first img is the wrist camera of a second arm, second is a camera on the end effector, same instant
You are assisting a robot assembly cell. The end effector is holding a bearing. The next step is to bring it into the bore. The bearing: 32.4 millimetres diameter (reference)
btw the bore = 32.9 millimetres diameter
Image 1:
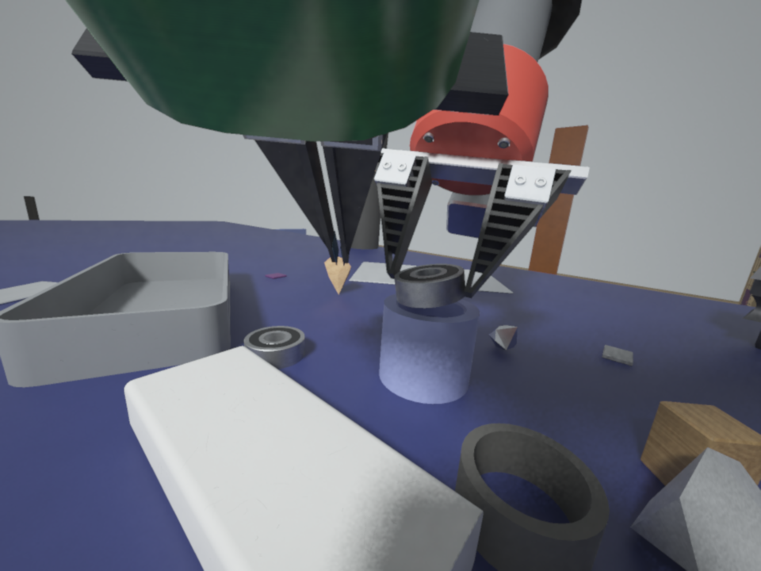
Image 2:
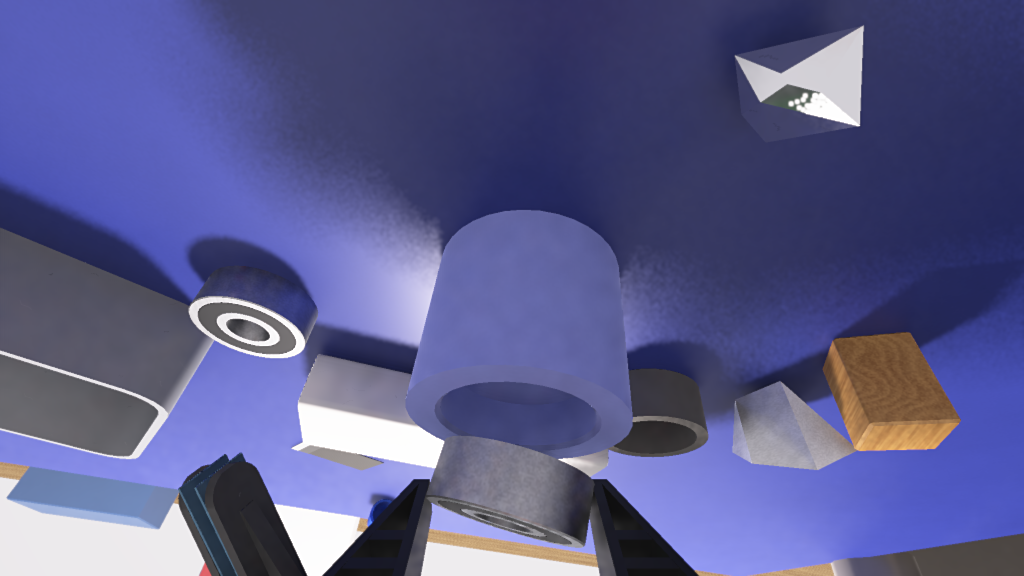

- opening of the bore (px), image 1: (430, 304)
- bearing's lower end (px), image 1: (430, 295)
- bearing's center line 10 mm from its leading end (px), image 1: (428, 274)
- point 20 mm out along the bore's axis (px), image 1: (435, 265)
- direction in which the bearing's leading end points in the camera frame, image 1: [0.14, 0.95, 0.28]
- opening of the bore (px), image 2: (517, 421)
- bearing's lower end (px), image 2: (517, 464)
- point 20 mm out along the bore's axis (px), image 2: (508, 528)
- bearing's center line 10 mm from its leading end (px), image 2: (504, 516)
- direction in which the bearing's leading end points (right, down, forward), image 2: [0.26, -0.80, 0.54]
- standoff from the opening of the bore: 6.8 mm
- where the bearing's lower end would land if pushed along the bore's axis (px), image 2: (519, 432)
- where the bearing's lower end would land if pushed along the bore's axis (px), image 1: (429, 308)

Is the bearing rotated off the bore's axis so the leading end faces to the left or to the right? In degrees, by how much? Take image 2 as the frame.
10° right

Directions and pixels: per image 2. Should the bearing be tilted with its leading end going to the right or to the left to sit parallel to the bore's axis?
left

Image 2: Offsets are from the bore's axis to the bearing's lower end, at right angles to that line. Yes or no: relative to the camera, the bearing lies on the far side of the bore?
Yes

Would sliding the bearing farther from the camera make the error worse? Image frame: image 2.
Yes

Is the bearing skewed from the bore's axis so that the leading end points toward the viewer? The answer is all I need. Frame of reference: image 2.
yes

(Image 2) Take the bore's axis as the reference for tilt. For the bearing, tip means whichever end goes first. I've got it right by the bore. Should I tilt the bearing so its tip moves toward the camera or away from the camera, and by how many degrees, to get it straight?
Tip away from the camera, 6°

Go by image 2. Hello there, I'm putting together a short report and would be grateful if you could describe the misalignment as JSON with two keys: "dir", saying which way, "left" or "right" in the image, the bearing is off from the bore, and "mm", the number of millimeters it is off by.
{"dir": "right", "mm": 0.7}

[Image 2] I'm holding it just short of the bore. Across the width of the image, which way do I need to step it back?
To the left.

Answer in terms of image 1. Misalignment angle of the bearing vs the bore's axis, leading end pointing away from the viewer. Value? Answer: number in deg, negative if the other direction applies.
4

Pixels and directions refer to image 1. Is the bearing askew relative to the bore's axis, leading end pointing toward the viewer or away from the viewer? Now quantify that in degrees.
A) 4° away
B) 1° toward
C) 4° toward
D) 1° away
A
